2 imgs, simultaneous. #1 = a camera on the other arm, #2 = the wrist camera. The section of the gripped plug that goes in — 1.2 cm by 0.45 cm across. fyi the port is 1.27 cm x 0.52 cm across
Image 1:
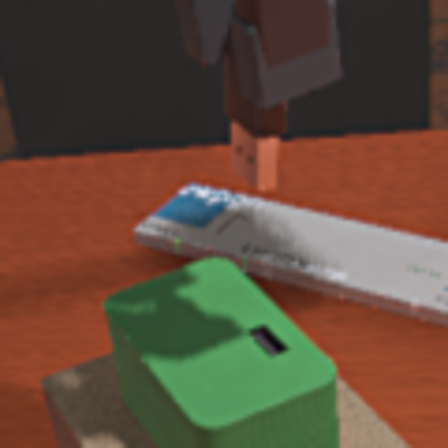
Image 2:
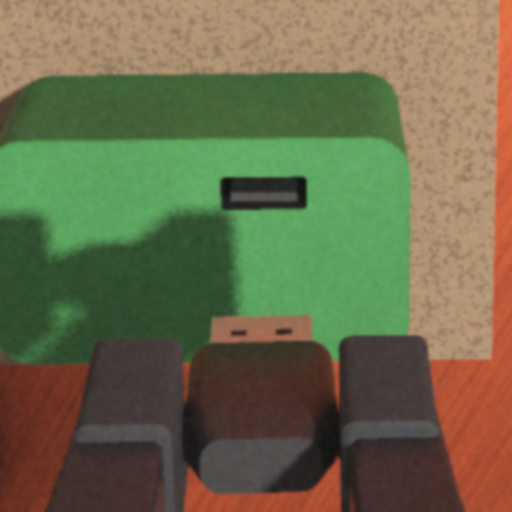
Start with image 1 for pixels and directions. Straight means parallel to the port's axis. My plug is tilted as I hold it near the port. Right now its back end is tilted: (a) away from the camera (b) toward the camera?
a

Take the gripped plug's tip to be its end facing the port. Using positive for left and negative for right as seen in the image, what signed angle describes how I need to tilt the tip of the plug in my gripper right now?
-7°

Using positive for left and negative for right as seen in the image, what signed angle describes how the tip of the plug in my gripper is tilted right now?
7°

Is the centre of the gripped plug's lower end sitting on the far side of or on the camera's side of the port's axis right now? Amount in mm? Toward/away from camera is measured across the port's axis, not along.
Camera's side, 1 mm

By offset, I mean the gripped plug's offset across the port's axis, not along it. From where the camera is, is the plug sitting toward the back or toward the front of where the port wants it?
front

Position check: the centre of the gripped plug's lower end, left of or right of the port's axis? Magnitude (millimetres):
Right, 1 mm
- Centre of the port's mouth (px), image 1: (267,340)
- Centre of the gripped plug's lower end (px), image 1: (253,177)
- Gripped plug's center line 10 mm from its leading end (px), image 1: (254,133)
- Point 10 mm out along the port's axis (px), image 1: (264,305)
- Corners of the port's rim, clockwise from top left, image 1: (245,330), (264,323), (290,349), (270,357)
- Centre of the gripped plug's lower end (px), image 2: (261,333)
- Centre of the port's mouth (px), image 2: (263,193)
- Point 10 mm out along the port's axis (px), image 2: (261,221)
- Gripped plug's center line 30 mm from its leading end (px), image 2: (261,440)
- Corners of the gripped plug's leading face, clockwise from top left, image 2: (211,316), (311,314), (312,349), (212,352)
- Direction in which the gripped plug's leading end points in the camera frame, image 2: [-0.03, -0.13, 0.99]
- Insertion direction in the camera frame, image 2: [0.00, -0.26, 0.97]
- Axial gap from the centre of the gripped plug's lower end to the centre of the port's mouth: 43 mm
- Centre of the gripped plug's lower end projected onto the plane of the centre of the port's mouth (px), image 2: (269,191)
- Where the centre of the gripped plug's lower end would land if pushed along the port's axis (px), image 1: (270,341)

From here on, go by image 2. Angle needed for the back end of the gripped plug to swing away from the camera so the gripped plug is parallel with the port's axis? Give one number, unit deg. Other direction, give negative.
7
